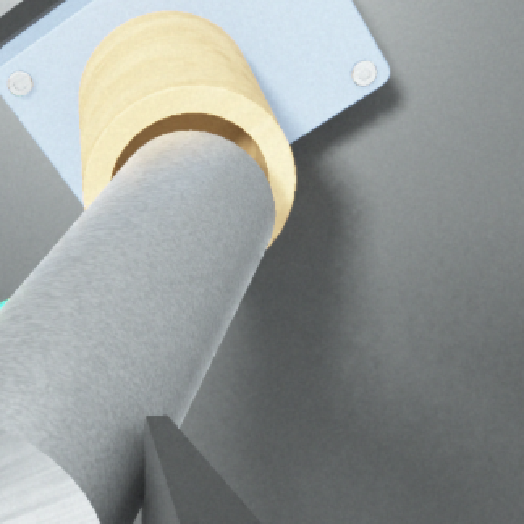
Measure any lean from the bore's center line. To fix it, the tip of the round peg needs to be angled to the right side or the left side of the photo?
It needs to be angled to the left side.
